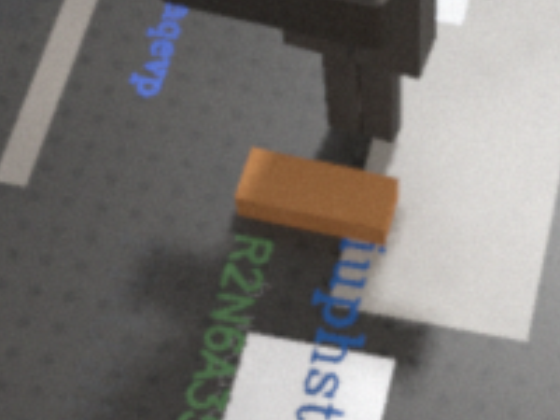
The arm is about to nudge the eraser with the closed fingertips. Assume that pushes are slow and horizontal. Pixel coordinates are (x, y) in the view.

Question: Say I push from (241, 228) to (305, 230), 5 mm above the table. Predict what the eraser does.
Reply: It slides along with almost no turn.
